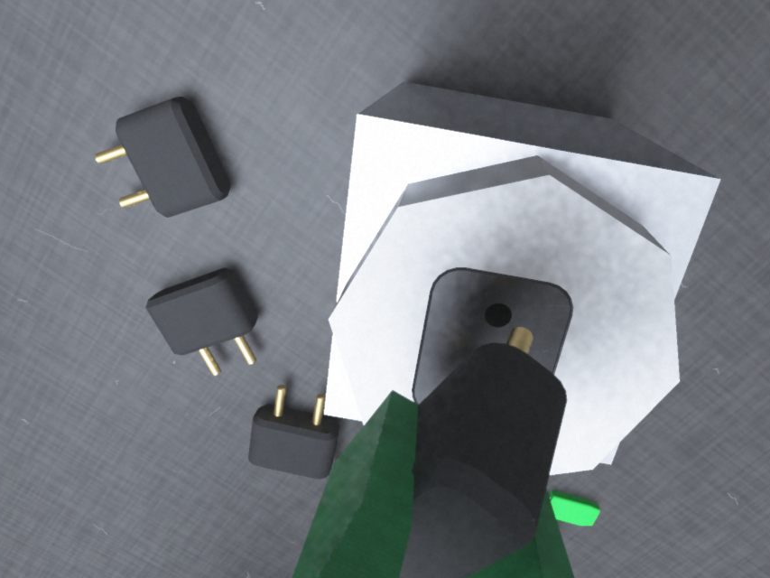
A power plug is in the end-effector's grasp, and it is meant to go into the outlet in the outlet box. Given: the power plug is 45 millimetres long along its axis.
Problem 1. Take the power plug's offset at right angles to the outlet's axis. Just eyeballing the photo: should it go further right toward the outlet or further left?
It should go further left.
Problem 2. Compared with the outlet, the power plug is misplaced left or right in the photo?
Right
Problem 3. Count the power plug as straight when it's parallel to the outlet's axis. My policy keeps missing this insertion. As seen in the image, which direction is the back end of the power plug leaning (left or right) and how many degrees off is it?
Left, 18 degrees
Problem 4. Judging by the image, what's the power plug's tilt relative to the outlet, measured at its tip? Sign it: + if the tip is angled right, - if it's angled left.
18°
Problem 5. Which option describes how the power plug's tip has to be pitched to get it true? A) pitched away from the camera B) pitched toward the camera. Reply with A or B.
A
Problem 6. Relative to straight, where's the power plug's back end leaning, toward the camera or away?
It's leaning away from the camera.
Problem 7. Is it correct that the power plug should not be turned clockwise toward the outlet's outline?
Yes
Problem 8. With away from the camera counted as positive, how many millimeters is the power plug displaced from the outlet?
-3.8 mm
